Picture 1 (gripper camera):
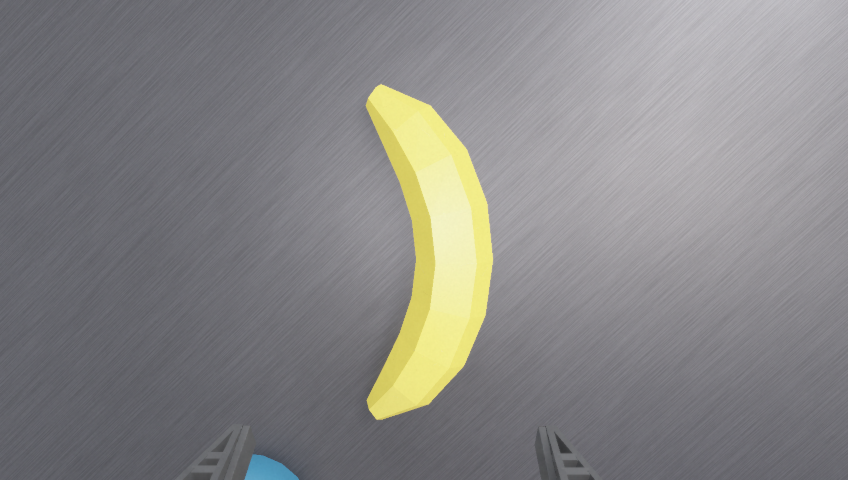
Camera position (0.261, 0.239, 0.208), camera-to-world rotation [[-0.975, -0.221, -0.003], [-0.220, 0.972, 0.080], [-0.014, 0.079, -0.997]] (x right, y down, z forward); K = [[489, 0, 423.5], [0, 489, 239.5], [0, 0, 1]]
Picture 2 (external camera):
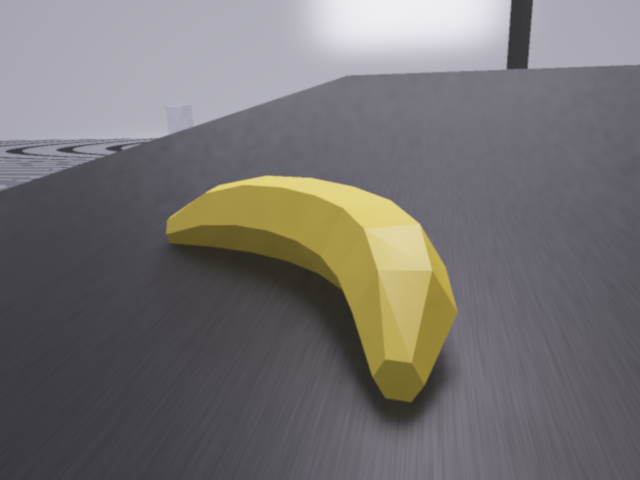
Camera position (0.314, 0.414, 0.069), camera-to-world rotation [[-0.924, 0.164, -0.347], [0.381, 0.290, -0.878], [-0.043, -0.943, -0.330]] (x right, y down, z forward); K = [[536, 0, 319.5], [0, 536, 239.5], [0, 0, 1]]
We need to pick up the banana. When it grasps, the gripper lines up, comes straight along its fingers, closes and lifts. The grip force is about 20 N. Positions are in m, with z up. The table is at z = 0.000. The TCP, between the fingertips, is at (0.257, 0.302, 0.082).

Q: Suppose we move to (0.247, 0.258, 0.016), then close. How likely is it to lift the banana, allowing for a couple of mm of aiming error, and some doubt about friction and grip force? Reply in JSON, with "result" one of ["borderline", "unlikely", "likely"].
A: {"result": "borderline"}
